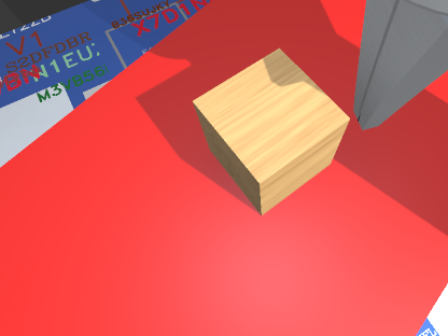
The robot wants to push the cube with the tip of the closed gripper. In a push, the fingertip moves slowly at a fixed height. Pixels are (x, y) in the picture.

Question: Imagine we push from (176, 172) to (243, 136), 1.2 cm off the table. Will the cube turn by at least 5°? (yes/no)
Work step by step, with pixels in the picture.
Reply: In the picture, it goes mostly right.
The center of mass is at (270, 136). Projected to the push's height, it's at (269, 149).
The push's line passes above the center of mass.
Pushing right, above the center of mass, turns it clockwise.
Answer: yes
